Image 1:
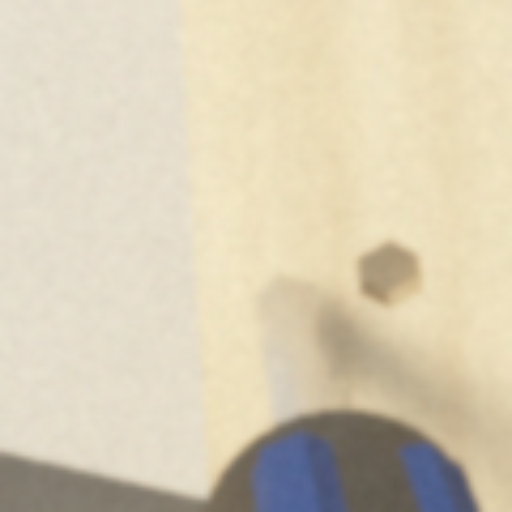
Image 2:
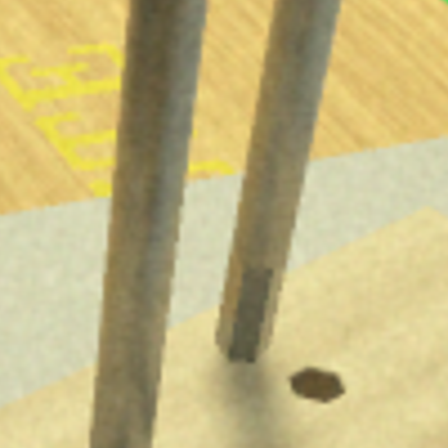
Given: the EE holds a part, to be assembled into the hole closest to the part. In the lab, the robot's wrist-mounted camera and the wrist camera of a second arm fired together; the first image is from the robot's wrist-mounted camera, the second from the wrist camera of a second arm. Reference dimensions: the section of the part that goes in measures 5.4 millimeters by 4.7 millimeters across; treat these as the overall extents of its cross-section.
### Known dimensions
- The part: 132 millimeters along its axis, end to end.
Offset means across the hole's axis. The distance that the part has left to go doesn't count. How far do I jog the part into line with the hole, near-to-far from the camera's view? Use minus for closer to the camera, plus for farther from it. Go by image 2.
-3.4 mm

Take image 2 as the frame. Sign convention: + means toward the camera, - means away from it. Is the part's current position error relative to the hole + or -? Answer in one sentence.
The error is -.

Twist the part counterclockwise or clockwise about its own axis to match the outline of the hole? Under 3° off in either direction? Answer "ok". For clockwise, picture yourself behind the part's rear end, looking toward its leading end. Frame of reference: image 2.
Clockwise

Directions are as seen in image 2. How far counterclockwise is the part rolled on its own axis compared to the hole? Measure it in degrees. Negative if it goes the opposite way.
14
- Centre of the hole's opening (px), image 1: (390,275)
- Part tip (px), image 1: (287,304)
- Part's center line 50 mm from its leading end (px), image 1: (324,471)
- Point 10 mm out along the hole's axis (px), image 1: (398,301)
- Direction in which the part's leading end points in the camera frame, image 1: [-0.25, -0.26, 0.93]
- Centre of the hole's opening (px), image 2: (316,384)
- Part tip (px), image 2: (241,348)
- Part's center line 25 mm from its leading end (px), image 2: (291,84)
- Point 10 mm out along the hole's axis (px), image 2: (338,286)
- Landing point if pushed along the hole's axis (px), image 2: (240,350)
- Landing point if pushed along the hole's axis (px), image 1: (286,304)
